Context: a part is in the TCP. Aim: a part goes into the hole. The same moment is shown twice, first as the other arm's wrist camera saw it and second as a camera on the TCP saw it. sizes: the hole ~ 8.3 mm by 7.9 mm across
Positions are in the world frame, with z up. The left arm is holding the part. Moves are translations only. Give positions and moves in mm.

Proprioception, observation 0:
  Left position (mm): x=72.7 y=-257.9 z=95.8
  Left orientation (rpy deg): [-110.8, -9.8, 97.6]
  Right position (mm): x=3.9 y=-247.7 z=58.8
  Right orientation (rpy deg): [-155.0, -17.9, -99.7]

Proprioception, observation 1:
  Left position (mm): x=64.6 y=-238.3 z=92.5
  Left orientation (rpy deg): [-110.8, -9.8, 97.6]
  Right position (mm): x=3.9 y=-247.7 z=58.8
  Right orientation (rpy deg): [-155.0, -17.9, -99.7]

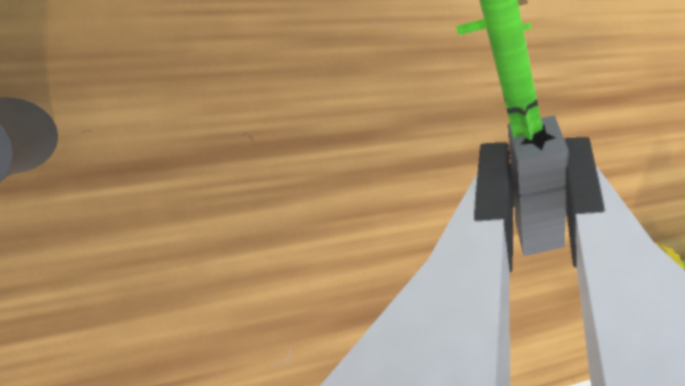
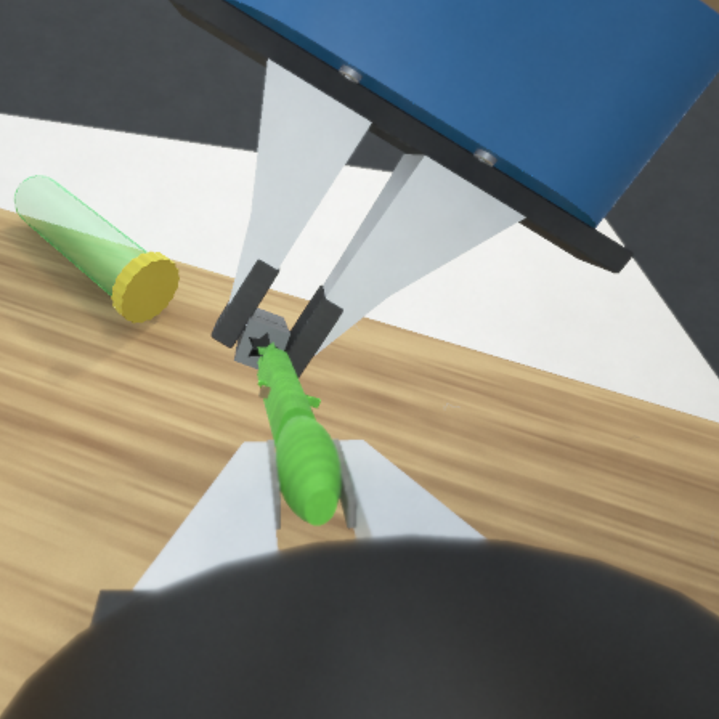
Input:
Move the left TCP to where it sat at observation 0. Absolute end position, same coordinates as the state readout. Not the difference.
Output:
x=72.7 y=-257.9 z=95.8
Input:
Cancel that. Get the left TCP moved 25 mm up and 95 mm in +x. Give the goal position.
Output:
x=159.6 y=-238.3 z=117.5
